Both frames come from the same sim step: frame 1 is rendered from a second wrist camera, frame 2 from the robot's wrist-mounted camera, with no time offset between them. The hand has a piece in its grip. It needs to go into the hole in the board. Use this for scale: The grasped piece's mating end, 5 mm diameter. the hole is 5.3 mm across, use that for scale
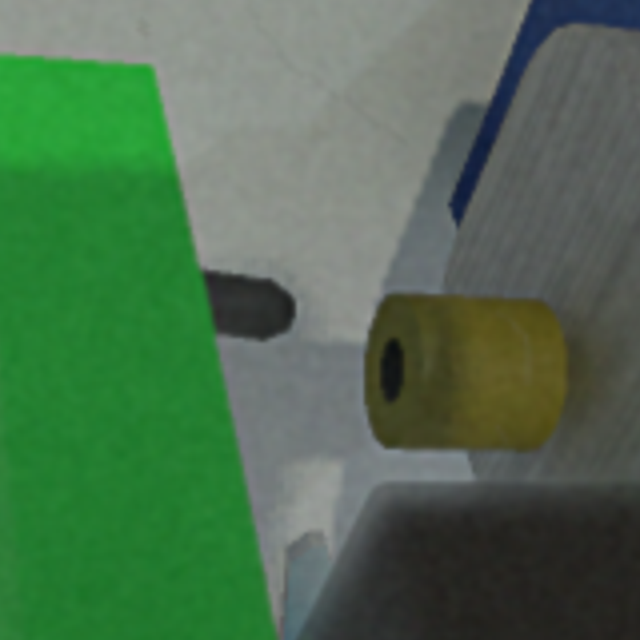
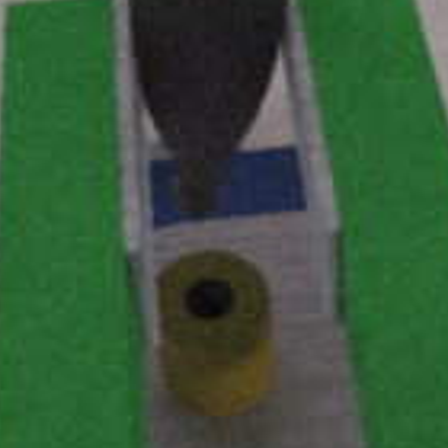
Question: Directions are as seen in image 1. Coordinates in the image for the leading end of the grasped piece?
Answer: (287, 313)
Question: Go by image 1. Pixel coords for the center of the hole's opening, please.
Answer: (391, 370)
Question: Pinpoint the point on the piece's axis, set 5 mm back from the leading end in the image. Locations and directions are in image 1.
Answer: (229, 304)
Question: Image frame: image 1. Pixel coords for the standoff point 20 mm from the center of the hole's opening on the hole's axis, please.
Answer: (144, 360)
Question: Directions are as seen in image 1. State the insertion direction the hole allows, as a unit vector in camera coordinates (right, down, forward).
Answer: [0.99, 0.06, 0.10]
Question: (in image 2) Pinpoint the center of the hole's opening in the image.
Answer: (209, 299)
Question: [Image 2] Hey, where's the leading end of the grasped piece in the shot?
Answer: (196, 207)
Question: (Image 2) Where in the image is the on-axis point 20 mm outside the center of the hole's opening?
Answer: (191, 172)
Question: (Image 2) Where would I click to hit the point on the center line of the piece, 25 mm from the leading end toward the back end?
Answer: (207, 27)
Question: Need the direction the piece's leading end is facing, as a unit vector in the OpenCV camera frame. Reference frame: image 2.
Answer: [0.00, 0.73, 0.68]
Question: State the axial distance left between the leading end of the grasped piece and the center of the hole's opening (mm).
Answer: 7 mm
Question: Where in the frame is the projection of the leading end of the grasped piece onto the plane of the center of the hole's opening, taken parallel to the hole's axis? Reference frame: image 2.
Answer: (202, 252)
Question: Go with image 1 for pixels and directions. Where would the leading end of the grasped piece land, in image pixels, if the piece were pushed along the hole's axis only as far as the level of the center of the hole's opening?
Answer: (374, 317)
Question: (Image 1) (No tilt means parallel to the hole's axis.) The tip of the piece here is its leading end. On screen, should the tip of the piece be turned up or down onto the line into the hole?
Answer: up
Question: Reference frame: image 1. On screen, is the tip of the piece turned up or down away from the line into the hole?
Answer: down
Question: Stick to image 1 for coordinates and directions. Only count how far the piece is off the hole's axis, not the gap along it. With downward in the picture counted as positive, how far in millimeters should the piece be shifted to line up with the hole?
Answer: +4 mm
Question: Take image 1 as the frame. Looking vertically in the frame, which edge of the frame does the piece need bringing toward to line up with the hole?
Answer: The bottom edge
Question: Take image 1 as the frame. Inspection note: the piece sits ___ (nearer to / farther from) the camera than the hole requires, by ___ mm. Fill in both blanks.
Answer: Farther from, 4 mm
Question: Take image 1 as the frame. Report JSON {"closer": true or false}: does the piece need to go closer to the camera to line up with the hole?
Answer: {"closer": true}
